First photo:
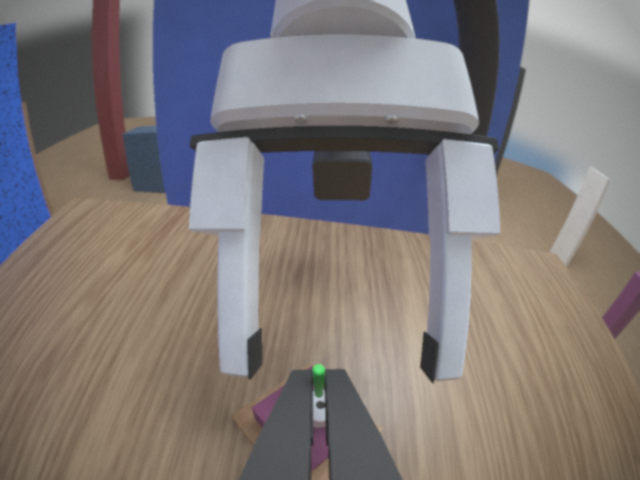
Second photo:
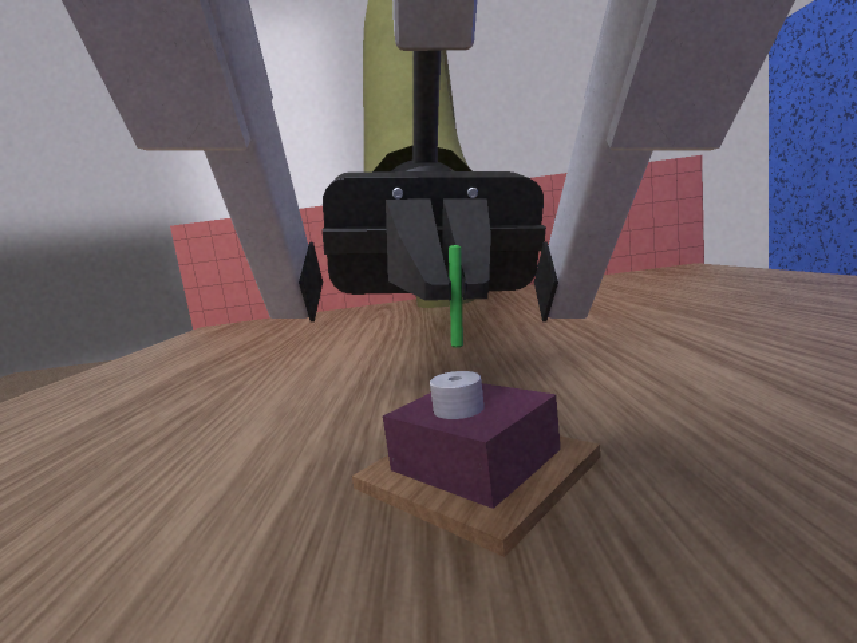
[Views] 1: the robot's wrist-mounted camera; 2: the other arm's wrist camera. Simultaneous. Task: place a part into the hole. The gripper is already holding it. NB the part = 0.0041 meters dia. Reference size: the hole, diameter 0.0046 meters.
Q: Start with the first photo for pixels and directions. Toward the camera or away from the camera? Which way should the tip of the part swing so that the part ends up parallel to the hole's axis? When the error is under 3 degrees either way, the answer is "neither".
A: toward
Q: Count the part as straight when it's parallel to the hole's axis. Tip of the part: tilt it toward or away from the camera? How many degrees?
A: Toward, 9°
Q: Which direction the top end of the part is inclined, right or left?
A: It is inclined to the left.
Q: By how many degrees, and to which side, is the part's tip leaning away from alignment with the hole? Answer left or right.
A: 4 degrees, right
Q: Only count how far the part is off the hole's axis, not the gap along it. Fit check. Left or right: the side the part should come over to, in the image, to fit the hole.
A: Right
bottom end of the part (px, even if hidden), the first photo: (318, 393)
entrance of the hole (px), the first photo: (320, 404)
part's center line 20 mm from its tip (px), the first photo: (318, 380)
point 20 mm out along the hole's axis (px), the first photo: (325, 388)
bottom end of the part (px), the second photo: (457, 347)
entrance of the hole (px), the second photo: (455, 378)
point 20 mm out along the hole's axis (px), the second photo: (447, 320)
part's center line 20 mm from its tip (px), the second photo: (455, 286)
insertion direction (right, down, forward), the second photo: [0.13, 0.98, 0.17]
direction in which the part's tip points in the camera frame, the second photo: [0.03, 1.00, 0.03]
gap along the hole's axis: 11.0 mm
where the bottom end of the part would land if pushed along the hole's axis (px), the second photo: (461, 378)
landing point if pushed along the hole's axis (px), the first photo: (316, 402)
